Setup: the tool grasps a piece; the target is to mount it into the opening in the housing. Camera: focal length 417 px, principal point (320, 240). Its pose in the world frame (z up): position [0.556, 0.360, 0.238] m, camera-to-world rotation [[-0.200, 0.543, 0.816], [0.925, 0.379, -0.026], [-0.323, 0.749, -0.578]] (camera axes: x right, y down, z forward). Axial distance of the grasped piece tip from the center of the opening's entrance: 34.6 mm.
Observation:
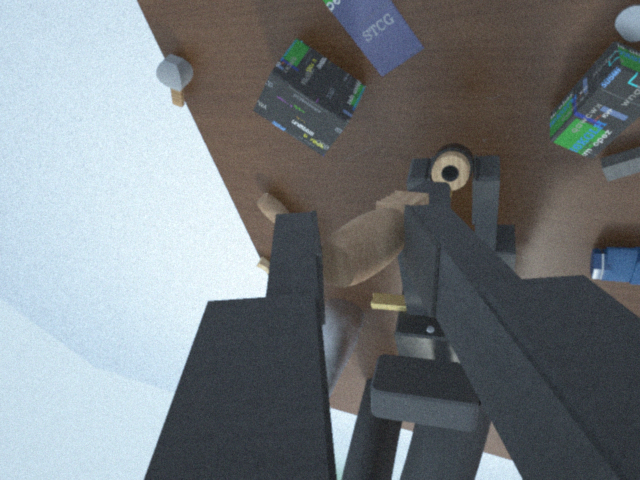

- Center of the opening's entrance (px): (450, 173)
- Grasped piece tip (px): (444, 191)
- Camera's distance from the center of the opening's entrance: 21.9 cm
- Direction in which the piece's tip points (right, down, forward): [0.62, -0.36, 0.70]
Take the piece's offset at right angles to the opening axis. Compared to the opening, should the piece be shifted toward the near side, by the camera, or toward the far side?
Toward the far side, 2 mm.
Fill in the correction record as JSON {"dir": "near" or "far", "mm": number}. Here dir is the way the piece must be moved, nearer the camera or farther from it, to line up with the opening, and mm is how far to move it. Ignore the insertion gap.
{"dir": "far", "mm": 2}
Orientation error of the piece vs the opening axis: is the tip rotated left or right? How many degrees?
18° right
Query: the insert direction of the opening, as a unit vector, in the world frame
[0.41, 0.14, -0.90]
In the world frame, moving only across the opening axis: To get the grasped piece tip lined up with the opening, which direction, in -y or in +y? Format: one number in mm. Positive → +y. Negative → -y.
1
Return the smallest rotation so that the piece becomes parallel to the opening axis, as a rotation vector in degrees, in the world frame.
[-14, -8, -8]
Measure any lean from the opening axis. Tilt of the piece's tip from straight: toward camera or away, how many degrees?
Toward, 5°
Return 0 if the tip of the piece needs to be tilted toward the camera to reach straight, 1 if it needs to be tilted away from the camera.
1
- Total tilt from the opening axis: 18°
